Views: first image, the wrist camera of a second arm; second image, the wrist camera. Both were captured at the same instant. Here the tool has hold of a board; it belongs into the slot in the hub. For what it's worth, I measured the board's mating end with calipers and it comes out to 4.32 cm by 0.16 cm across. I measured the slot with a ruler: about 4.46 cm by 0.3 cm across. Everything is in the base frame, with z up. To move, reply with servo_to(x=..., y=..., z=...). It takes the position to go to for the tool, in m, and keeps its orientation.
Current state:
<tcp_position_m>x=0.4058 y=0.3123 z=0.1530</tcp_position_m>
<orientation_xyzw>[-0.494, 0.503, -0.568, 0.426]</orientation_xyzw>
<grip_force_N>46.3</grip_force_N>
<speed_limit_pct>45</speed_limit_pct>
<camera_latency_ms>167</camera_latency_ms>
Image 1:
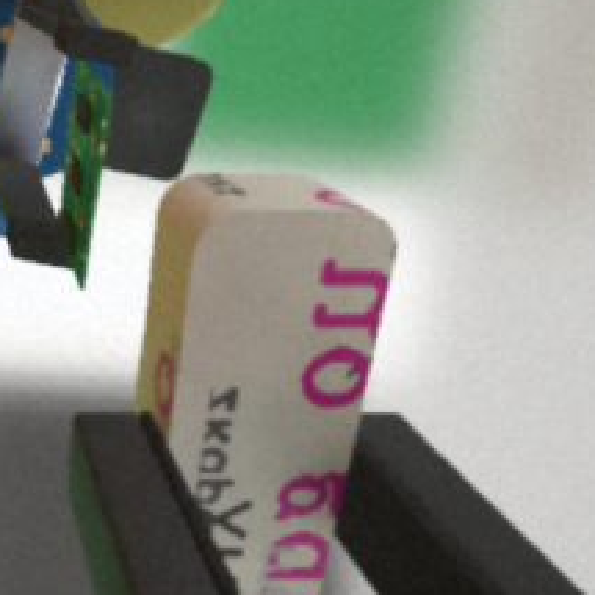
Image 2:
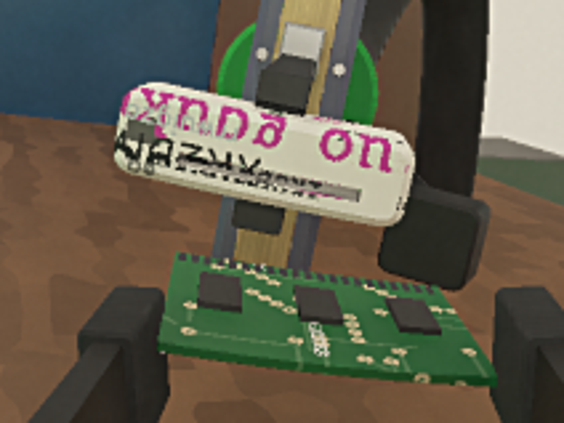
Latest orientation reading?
[-0.494, 0.503, -0.568, 0.426]
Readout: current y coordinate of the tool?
0.3123 m
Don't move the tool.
servo_to(x=0.4058, y=0.3123, z=0.1530)
